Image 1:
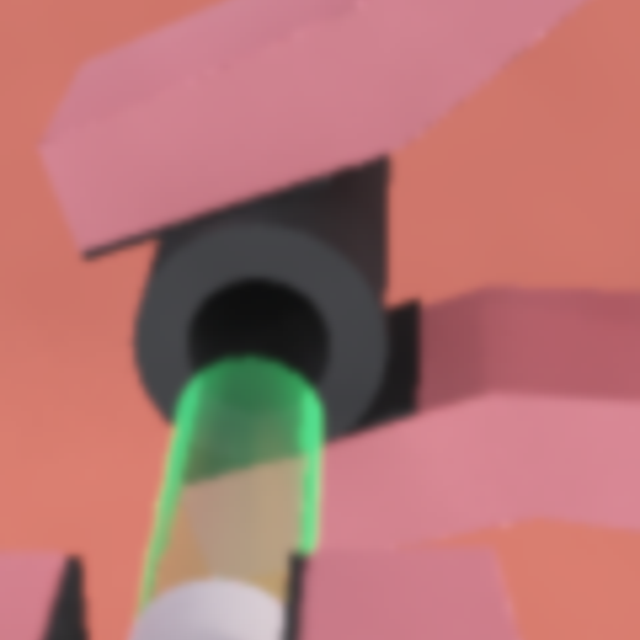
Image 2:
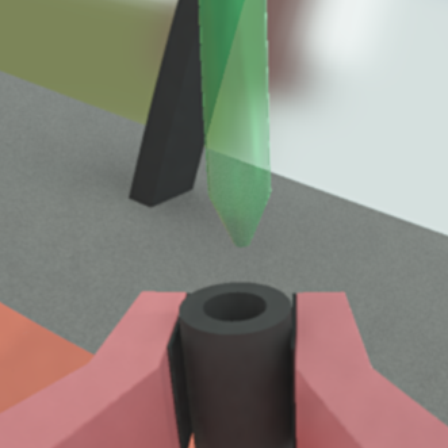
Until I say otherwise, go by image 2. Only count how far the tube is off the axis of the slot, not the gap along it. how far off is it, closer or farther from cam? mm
closer, 1.2 mm
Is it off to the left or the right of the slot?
right
